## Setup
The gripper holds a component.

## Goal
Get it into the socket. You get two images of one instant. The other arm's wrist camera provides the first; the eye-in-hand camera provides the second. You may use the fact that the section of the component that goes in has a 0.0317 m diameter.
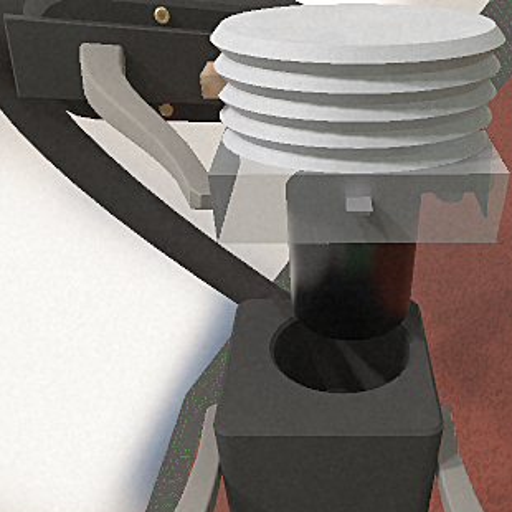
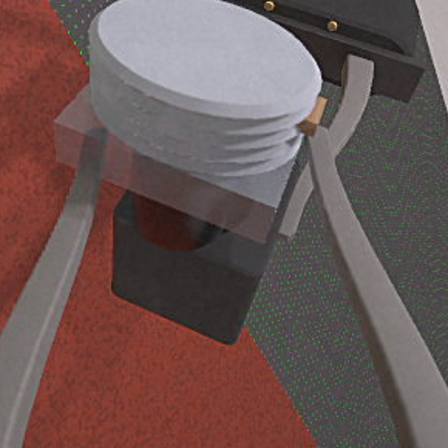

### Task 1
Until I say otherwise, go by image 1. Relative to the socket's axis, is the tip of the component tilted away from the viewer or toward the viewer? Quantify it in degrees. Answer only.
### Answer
0°

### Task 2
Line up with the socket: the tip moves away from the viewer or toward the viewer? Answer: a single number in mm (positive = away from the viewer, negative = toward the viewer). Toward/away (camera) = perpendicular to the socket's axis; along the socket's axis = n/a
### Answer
-13.2

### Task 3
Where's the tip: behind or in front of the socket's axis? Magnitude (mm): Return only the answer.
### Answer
13.2 mm behind
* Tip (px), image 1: [350, 307]
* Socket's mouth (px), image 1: [342, 345]
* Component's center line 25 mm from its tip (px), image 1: [352, 220]
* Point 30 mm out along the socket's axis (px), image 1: [343, 237]
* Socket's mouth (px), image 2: [199, 190]
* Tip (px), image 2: [178, 210]
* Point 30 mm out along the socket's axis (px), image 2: [211, 128]
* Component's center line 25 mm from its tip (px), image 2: [186, 158]
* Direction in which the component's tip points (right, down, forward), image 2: [-0.13, 0.71, 0.69]
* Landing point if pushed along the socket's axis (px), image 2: [177, 216]
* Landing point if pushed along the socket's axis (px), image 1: [350, 316]
